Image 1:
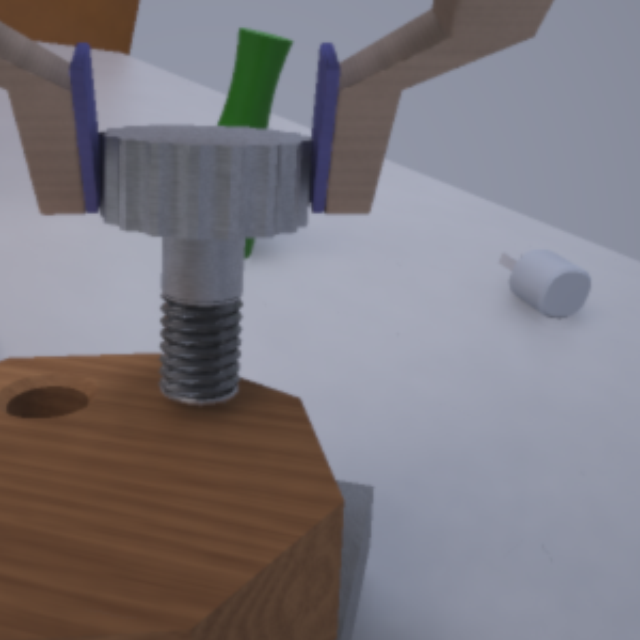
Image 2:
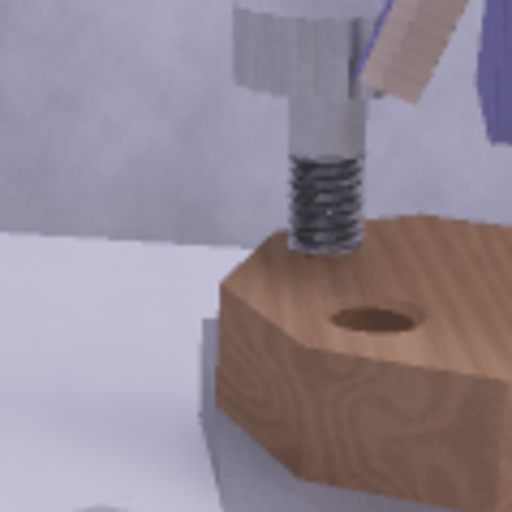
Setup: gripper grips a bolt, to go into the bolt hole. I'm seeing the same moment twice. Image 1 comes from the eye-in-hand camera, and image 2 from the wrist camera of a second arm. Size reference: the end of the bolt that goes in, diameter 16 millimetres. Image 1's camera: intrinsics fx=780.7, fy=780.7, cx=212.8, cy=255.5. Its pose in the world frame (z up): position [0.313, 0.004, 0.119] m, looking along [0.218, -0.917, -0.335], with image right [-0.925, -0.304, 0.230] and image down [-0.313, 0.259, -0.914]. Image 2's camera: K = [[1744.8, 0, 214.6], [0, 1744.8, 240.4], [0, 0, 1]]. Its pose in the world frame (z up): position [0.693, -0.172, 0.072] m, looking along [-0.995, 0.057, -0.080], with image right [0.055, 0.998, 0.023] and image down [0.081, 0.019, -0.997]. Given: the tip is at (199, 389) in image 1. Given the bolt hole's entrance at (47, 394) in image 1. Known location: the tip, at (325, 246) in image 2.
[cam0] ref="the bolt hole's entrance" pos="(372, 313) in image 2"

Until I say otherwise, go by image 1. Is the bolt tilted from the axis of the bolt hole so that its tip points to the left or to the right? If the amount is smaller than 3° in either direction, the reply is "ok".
ok

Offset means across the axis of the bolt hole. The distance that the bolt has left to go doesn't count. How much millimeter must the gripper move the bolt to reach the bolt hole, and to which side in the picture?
30 mm to the left

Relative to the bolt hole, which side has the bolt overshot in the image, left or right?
Right

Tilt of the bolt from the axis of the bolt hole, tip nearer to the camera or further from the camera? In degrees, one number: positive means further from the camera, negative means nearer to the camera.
-1.3

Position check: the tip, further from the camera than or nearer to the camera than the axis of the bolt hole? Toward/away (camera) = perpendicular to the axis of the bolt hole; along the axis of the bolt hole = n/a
Nearer

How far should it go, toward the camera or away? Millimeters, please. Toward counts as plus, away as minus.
-8 mm
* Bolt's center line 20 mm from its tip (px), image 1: (202, 292)
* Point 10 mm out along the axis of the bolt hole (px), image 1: (44, 348)
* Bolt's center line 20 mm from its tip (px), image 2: (327, 150)
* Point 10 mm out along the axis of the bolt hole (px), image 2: (376, 263)
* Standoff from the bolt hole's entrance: 3 mm
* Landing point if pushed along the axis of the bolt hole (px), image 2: (324, 259)
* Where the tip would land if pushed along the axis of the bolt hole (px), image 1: (199, 403)
